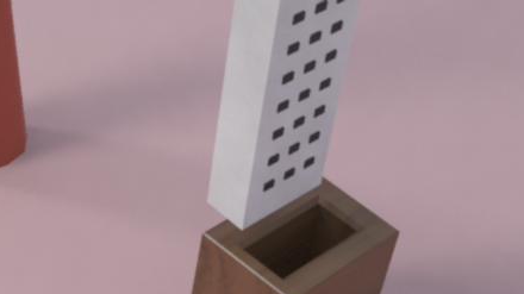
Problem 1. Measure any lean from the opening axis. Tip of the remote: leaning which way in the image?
Right
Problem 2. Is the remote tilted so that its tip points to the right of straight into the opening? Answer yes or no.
yes
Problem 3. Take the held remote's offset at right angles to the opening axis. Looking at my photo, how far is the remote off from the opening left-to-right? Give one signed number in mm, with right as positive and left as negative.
-17 mm
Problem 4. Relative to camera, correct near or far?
Near
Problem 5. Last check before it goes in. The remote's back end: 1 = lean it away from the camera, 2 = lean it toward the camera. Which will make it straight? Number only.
1
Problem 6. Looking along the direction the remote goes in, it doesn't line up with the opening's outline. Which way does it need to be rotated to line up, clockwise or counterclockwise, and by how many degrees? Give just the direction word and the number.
counterclockwise 2
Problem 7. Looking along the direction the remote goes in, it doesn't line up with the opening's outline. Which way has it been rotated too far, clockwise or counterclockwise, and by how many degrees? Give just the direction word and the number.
clockwise 2
